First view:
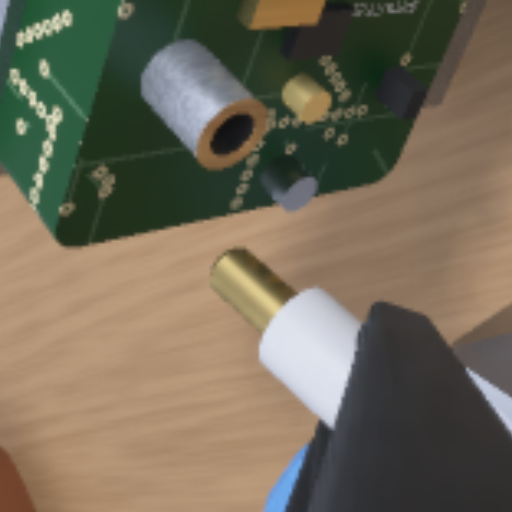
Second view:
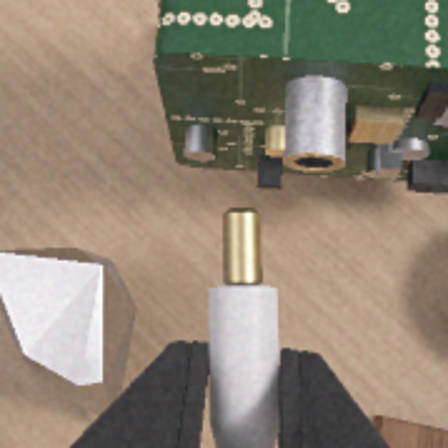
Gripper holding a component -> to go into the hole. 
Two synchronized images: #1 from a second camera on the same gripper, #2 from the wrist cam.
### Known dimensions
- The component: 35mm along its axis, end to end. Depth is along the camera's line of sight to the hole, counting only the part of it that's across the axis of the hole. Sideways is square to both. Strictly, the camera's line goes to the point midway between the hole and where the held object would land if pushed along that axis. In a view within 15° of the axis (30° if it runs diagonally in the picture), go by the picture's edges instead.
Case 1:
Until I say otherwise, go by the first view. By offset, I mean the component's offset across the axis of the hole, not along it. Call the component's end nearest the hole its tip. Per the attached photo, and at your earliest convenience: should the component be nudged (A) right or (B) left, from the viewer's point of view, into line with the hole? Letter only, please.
A

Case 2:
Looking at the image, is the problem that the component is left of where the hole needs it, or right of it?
It's left of it.

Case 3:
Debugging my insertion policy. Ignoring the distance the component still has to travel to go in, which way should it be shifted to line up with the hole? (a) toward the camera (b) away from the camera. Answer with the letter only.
a

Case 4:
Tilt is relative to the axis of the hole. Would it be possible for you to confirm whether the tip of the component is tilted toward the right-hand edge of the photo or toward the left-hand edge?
It is tilted toward the left-hand edge.

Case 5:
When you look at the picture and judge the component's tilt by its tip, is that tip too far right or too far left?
The tip is too far left.
